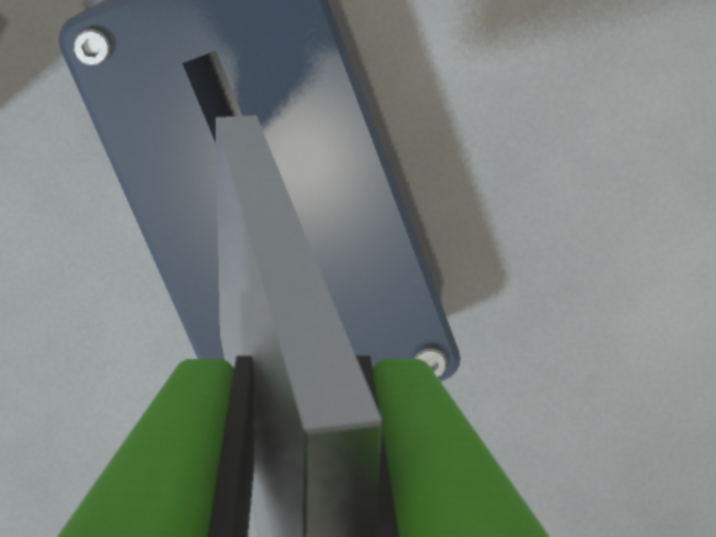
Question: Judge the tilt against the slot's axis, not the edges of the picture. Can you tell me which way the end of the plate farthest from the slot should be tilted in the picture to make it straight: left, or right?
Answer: Left

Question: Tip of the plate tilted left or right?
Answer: Left

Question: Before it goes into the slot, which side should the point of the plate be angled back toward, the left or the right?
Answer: It should be angled back toward the right.

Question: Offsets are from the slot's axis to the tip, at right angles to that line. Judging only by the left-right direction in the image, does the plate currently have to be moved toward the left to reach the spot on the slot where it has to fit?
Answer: Yes

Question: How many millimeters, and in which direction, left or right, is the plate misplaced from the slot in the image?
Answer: 4 mm, right

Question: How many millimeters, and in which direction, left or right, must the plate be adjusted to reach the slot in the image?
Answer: 4 mm, left

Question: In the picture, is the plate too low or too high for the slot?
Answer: It's too high in the picture.

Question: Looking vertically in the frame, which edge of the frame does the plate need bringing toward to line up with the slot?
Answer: The bottom edge

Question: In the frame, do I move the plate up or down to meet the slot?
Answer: down

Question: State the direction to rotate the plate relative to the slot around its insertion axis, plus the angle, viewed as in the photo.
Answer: counterclockwise, 21°

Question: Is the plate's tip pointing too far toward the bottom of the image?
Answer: No
